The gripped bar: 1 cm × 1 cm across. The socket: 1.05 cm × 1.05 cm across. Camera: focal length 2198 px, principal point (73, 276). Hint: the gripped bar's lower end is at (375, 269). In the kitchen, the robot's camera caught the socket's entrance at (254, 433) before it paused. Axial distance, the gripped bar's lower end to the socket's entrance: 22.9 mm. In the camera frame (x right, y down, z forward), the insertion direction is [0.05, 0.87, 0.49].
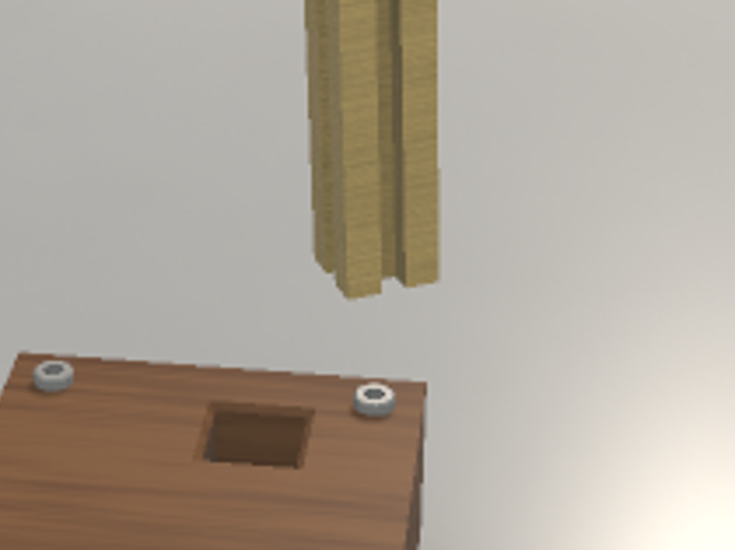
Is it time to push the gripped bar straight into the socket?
No. Swing the gripped bar's top 2.5° right, pivoting on its tip. Twist it 26.7° clockwise, as seen from its top. Shift the gripped bar 12.8 mm left and 3.1 mm away from the camera. Then push it straight in.
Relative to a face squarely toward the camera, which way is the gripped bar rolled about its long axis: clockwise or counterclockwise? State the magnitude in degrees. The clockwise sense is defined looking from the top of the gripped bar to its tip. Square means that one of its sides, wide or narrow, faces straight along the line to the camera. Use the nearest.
Counterclockwise, 20.8°
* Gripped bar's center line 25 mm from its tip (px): (370, 48)
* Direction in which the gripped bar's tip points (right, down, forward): [0.09, 0.88, 0.47]
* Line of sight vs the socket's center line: 56.2°
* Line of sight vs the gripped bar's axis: 61.7°
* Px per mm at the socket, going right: 9.0
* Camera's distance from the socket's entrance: 24.7 cm
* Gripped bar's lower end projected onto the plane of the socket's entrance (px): (371, 451)
